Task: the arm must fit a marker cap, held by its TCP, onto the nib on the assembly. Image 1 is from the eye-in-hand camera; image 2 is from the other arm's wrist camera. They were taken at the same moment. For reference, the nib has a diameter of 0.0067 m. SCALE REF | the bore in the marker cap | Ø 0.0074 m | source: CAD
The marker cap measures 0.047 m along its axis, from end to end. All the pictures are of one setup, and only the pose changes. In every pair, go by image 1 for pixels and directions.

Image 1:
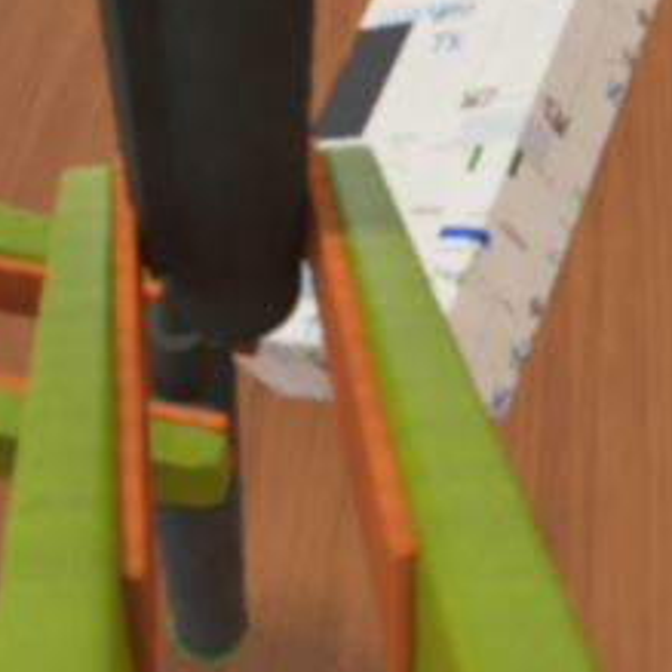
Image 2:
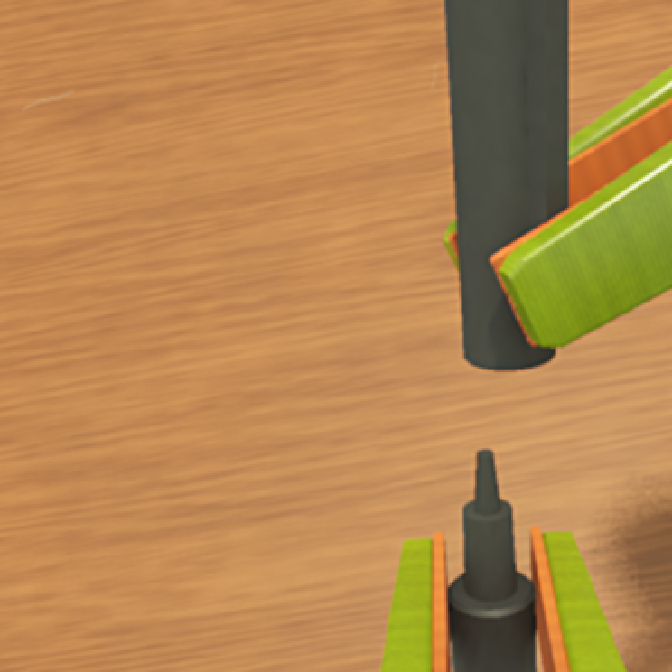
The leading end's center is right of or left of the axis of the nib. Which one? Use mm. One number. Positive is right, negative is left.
+6
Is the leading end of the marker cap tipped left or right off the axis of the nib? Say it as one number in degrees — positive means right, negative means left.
0
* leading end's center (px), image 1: (236, 284)

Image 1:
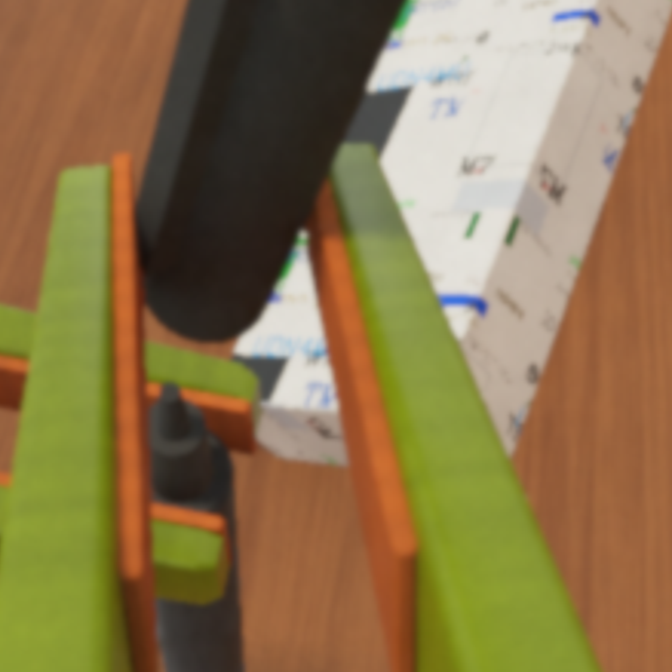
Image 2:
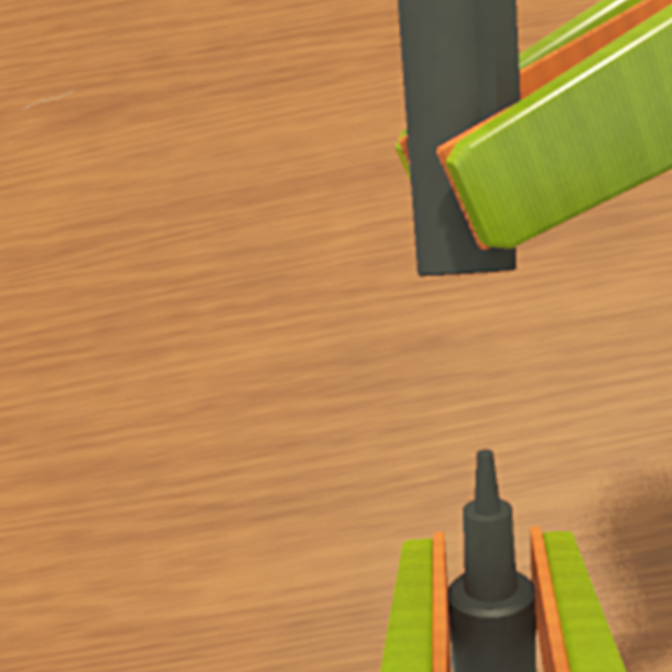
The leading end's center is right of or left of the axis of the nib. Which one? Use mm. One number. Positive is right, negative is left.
+4
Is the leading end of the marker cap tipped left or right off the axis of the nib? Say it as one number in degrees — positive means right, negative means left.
-11
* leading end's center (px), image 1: (204, 283)

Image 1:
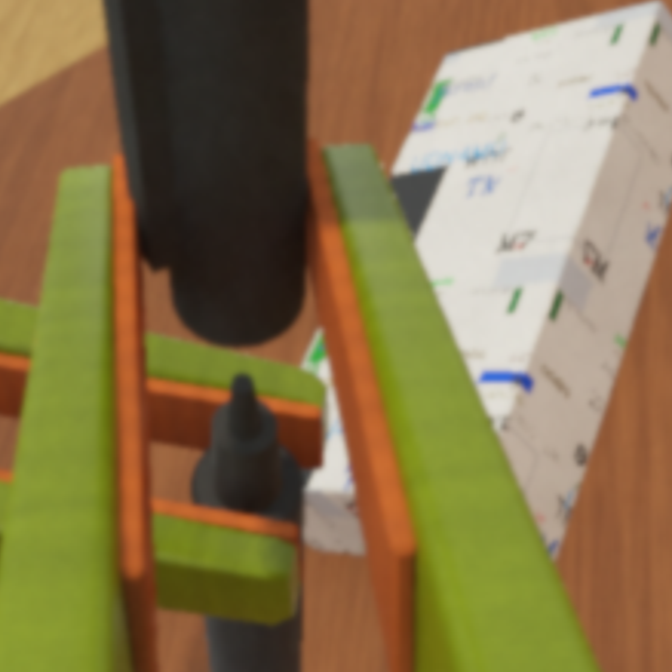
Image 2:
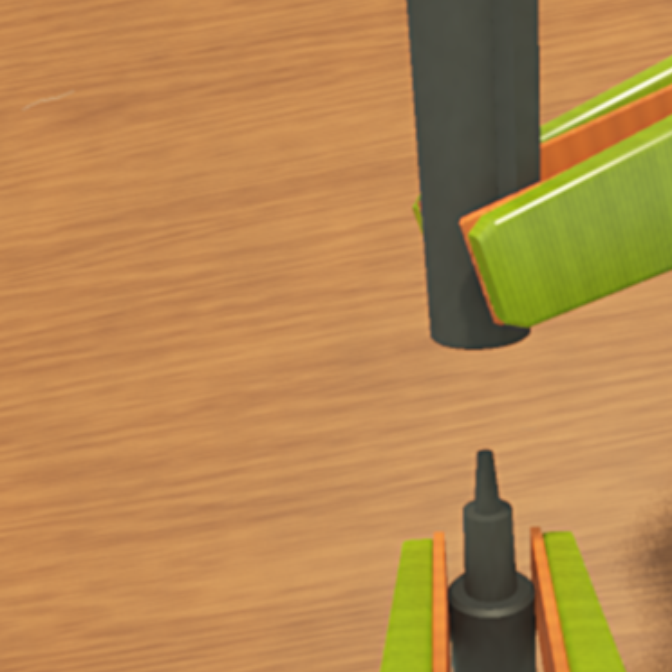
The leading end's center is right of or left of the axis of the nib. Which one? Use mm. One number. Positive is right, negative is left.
0
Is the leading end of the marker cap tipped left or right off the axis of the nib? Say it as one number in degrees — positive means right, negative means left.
0
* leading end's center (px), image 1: (238, 292)

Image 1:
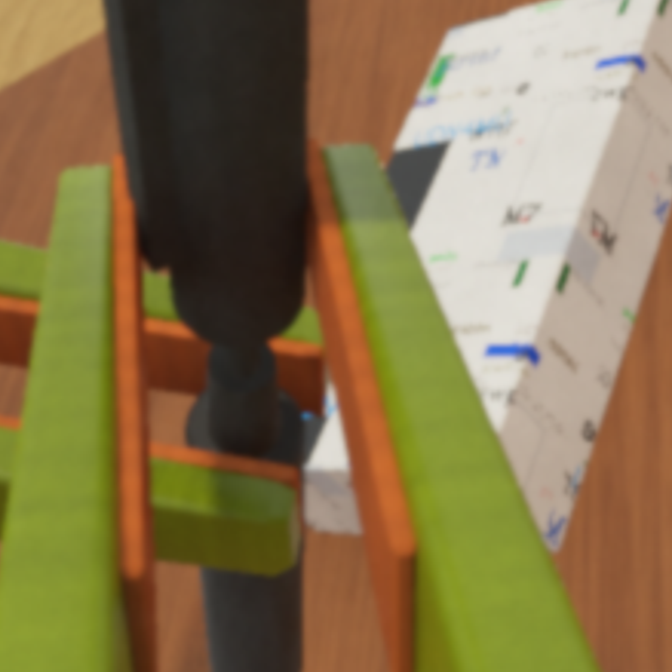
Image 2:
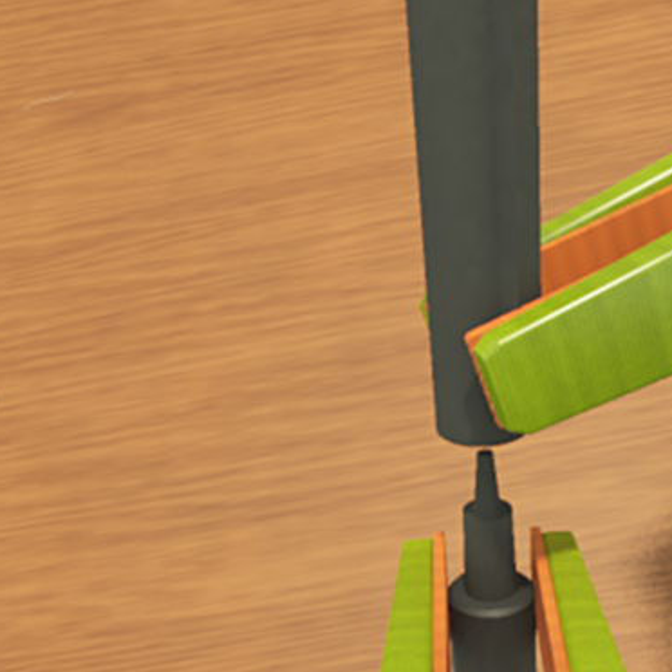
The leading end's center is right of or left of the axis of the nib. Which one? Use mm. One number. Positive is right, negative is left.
0
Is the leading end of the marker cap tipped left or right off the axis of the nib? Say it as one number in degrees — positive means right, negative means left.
0
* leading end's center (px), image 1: (238, 292)

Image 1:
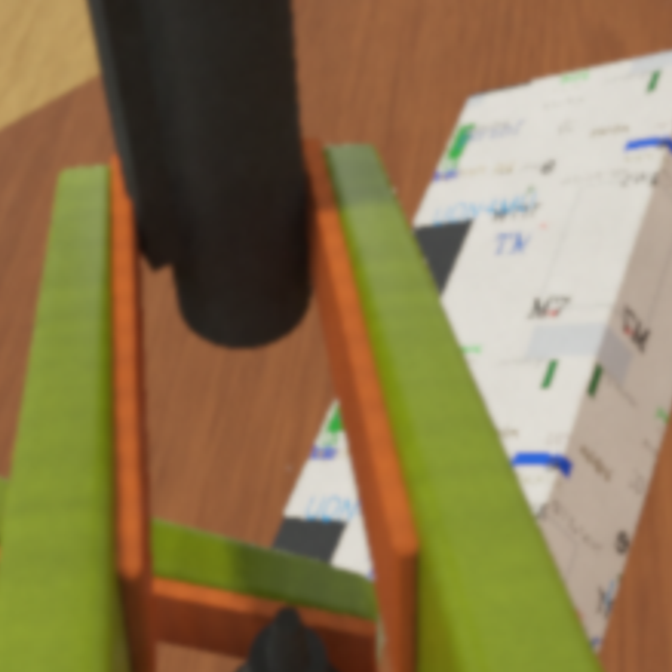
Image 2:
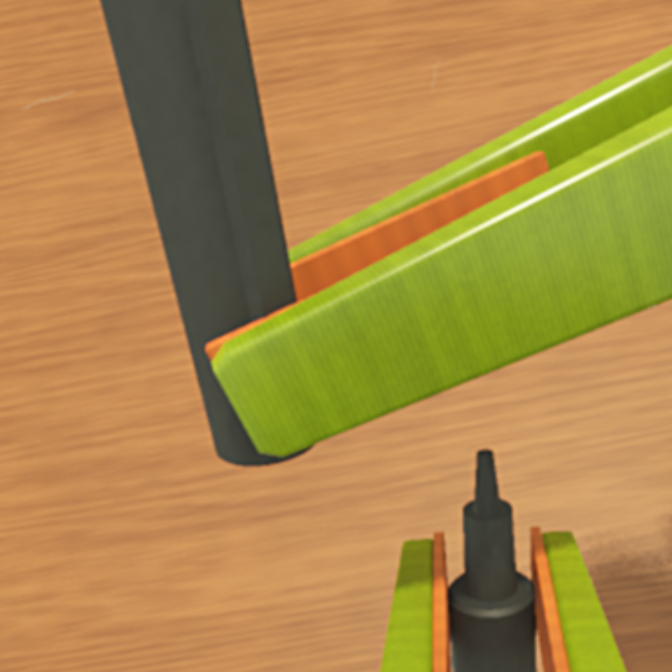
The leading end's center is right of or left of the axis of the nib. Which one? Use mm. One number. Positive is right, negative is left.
-3
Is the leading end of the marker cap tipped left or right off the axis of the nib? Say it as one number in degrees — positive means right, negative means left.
+3
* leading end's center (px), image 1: (244, 295)
